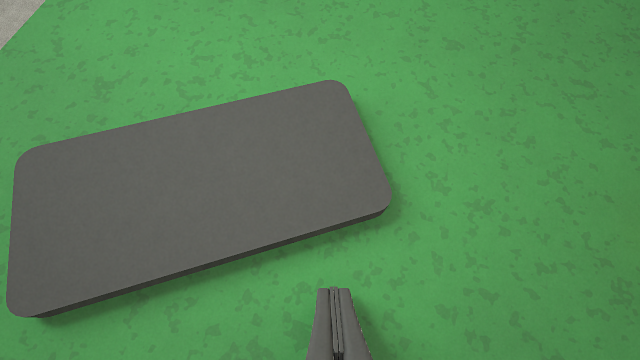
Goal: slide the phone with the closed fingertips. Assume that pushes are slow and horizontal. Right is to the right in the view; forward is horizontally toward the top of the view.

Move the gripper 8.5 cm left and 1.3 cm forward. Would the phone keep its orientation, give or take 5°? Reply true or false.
false

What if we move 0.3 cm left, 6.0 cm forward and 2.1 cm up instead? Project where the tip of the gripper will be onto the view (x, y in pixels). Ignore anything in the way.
(327, 144)

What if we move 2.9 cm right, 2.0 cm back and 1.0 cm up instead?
(415, 352)
